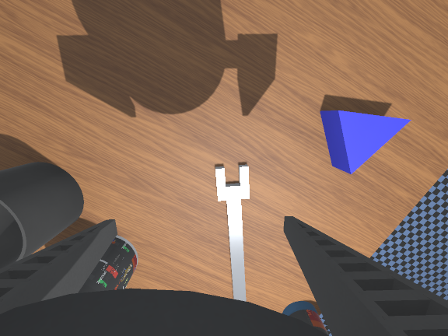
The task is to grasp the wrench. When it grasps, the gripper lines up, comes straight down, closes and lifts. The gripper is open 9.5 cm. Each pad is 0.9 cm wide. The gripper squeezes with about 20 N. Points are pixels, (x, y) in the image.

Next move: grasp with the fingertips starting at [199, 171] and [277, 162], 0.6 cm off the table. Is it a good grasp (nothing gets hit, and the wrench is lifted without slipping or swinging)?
No
